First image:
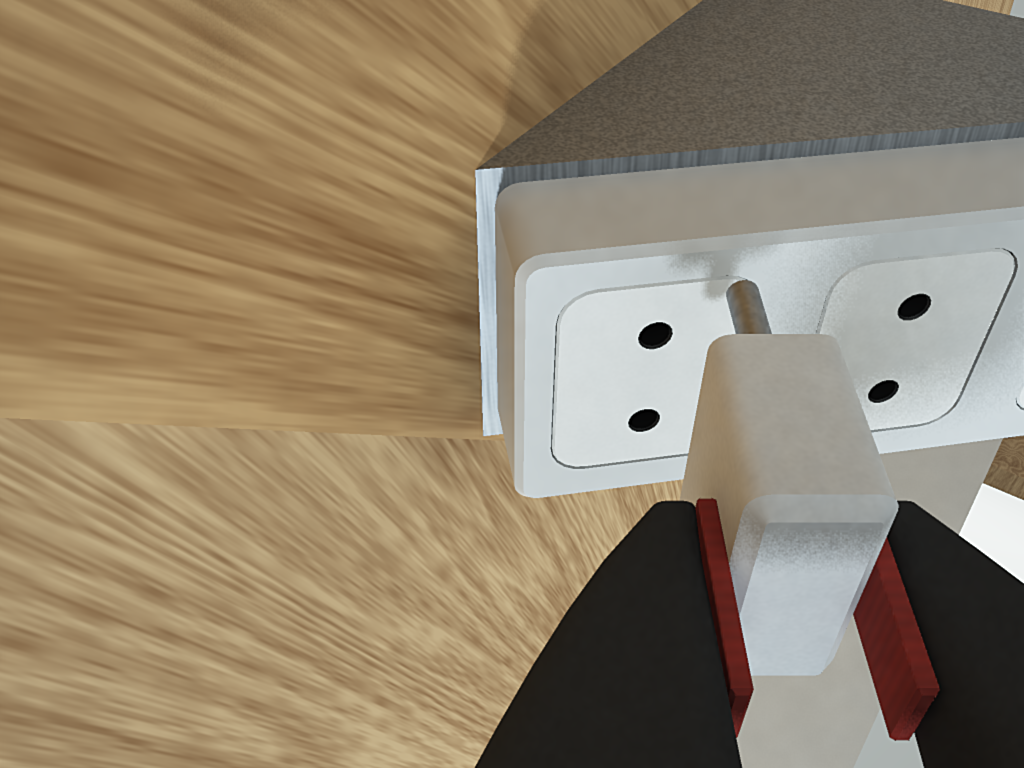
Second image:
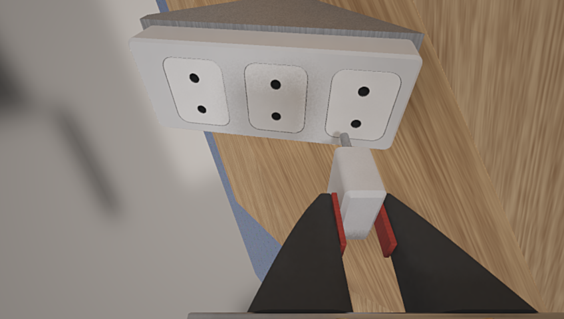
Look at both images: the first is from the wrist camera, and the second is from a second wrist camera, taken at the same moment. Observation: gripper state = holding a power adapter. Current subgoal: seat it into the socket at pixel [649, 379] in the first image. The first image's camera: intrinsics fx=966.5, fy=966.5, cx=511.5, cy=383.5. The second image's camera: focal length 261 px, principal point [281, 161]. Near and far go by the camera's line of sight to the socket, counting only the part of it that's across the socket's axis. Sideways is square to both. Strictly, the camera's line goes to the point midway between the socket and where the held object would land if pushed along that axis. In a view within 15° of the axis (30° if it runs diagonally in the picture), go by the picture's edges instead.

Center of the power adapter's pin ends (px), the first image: [730, 343]
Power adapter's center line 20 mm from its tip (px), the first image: [756, 446]
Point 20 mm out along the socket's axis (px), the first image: [685, 470]
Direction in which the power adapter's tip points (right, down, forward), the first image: [0.00, -0.69, 0.72]
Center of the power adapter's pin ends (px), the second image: [340, 149]
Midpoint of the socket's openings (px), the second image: [359, 108]
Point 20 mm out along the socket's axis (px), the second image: [361, 132]
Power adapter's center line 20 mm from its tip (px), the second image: [347, 177]
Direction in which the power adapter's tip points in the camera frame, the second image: [0.00, -0.69, 0.72]
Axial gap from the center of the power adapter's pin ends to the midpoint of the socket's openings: 12.6 mm
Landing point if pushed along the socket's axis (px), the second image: [340, 135]
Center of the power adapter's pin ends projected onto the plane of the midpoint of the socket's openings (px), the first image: [703, 289]

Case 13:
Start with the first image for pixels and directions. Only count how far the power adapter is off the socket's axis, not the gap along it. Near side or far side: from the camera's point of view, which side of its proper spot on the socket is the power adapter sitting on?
Near side

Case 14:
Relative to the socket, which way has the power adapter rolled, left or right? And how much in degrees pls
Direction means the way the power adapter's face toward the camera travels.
0°

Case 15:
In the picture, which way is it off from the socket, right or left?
right

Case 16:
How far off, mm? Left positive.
-13.4 mm

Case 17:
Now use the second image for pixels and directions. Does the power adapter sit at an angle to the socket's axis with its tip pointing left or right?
Left

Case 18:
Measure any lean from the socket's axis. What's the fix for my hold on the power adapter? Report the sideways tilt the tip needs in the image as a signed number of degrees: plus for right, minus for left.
9°
